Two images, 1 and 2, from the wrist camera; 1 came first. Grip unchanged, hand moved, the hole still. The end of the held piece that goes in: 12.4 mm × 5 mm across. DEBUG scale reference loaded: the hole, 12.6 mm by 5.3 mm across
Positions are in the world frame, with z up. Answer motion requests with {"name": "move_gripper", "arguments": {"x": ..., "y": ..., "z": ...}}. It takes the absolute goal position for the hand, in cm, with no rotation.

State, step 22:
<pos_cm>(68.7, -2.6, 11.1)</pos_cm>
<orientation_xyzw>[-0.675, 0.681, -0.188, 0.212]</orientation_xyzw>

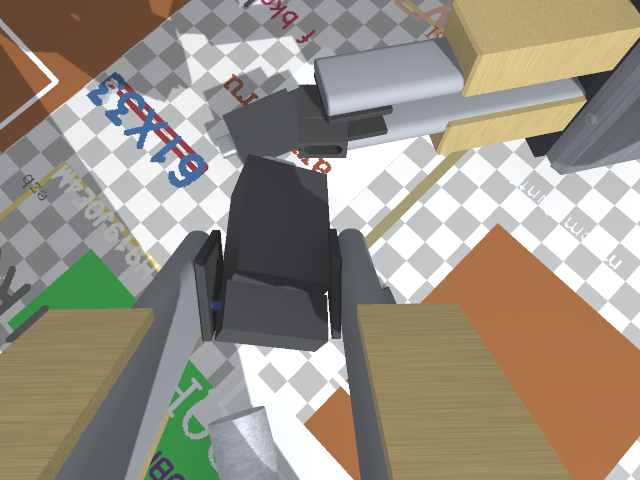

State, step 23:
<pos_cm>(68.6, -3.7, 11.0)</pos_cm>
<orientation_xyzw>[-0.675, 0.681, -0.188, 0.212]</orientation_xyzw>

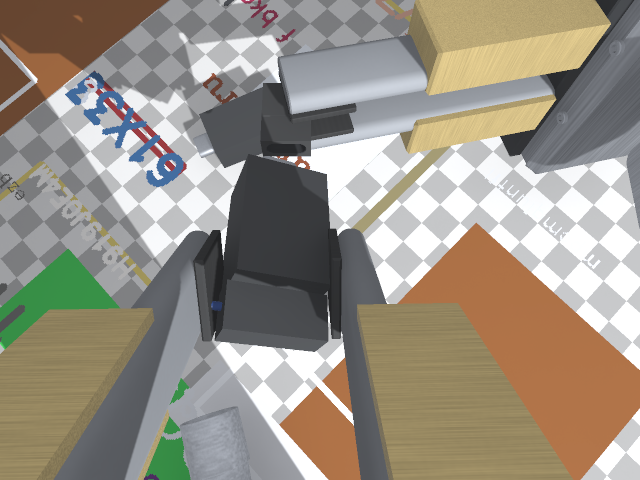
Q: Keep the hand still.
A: {"name": "move_gripper", "arguments": {"x": 68.6, "y": -3.7, "z": 11.0}}

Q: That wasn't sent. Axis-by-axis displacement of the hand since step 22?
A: (-0.1, -1.1, -0.1)

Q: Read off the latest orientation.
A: [-0.675, 0.681, -0.188, 0.212]
